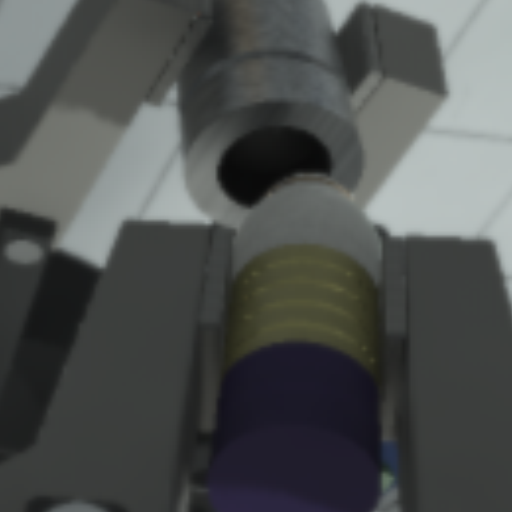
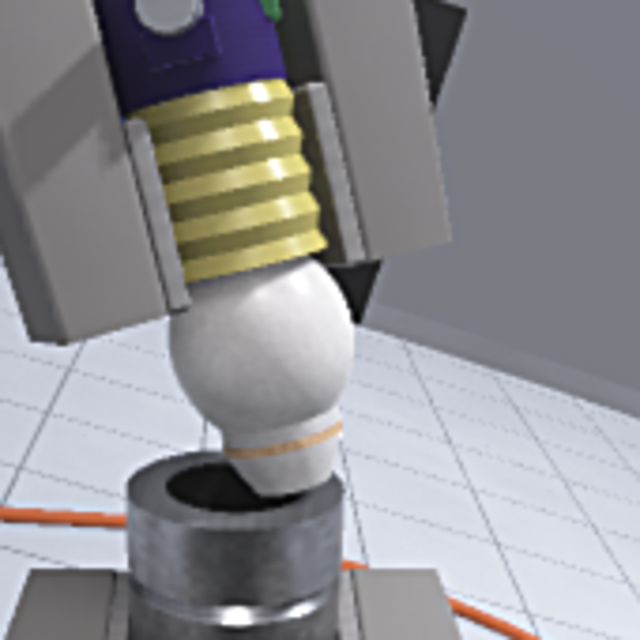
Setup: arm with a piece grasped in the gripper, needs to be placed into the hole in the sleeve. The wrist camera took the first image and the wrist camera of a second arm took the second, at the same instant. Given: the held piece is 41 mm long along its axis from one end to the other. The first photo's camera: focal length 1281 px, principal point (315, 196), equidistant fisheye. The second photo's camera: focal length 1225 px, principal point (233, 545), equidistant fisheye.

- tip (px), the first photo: (310, 198)
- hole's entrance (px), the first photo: (274, 169)
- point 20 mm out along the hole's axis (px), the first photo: (300, 323)
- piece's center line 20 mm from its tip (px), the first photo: (303, 319)
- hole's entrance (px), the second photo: (235, 485)
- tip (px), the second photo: (293, 482)
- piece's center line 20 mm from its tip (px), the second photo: (236, 239)
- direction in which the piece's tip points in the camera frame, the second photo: [0.23, 0.93, 0.29]
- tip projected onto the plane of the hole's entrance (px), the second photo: (292, 493)
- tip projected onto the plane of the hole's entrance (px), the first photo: (308, 192)
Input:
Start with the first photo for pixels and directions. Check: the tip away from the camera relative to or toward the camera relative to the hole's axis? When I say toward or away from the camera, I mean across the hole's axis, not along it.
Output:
away
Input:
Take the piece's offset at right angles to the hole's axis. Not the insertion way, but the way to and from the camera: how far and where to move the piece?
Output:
3.9 mm closer to the camera
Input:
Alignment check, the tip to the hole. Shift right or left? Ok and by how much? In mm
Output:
3.0 mm left
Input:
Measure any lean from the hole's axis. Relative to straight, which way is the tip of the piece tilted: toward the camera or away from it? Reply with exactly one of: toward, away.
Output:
away
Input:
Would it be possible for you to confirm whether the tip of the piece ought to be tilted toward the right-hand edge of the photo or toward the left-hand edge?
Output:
It ought to be tilted toward the left-hand edge.
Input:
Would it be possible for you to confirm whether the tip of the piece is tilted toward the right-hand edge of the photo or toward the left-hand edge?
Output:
It is tilted toward the right-hand edge.
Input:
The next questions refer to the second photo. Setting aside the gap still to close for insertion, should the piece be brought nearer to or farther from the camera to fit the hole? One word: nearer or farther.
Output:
farther
